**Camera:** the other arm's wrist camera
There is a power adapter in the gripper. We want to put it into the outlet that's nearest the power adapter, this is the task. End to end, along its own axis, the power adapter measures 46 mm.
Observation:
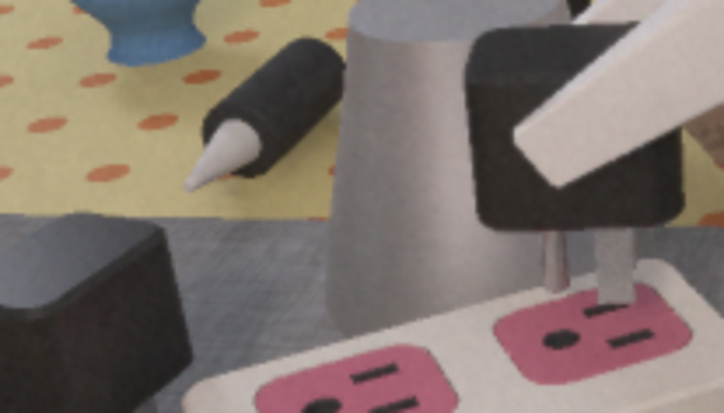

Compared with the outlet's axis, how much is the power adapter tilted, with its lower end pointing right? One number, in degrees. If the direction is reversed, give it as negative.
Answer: -2

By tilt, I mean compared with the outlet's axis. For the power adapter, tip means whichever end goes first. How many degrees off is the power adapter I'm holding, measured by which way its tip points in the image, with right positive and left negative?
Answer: -2°

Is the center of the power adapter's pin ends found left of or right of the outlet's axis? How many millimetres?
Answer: Right, 0.5 mm

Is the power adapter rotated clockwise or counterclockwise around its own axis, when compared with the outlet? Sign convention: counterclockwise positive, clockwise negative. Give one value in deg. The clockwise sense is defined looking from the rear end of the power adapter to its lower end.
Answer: -24

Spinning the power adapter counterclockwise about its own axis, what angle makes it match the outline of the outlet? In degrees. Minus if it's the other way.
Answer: 24

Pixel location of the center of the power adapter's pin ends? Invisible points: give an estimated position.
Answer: (589, 286)

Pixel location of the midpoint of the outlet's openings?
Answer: (591, 330)

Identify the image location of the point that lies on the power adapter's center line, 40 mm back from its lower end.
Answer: (574, 78)

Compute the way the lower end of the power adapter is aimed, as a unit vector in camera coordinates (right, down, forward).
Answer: [0.05, 0.92, 0.39]

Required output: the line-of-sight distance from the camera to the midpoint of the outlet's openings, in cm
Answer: 31.5 cm

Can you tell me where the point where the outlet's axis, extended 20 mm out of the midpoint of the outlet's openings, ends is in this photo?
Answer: (580, 232)

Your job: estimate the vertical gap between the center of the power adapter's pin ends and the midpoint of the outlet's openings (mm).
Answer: 8.8 mm

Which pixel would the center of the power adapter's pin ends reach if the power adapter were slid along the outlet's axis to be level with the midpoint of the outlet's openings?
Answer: (594, 329)

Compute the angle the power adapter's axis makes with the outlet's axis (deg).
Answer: 2°
